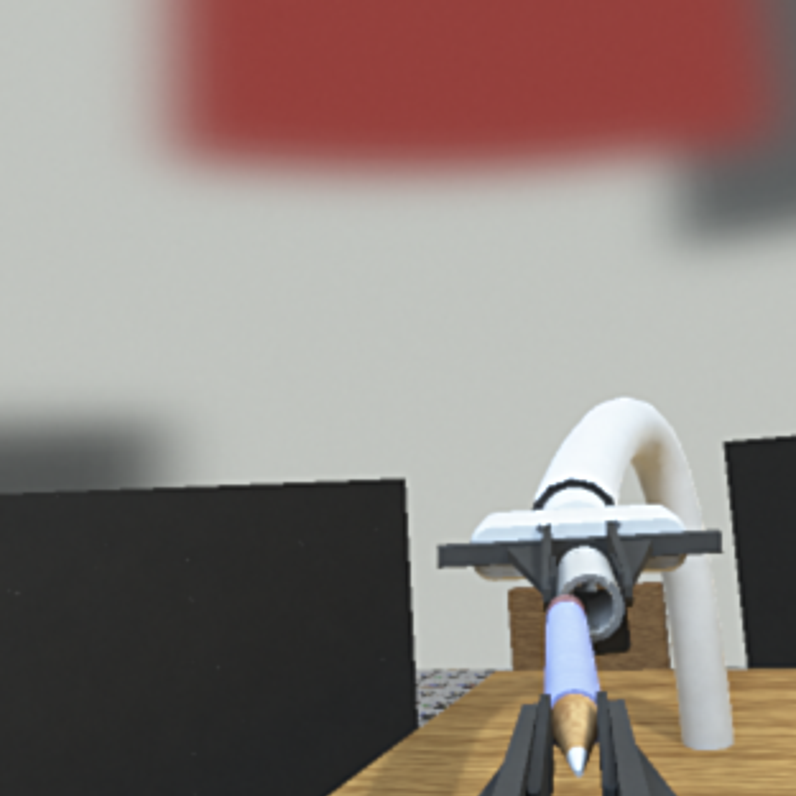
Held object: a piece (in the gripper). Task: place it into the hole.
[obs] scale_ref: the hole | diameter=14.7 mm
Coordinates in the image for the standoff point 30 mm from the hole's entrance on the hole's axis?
(595, 634)
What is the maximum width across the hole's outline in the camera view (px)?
49 px
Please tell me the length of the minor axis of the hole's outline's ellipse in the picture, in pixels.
48 px
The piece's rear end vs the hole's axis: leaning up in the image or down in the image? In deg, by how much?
up, 1 degree
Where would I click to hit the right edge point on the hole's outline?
(614, 607)
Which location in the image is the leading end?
(565, 613)
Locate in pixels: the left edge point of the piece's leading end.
(550, 613)
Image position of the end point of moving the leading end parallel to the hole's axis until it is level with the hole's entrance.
(565, 607)
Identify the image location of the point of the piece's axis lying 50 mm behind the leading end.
(569, 662)
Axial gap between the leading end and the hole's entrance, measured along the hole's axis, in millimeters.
Can't tell exactly when looking along the axis: roughly 0 to 18 mm. A look from the side would settle it.
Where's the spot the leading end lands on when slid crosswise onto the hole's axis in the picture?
(591, 613)
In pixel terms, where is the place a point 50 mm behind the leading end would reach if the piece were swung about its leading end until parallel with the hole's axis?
(568, 667)
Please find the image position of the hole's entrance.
(590, 607)
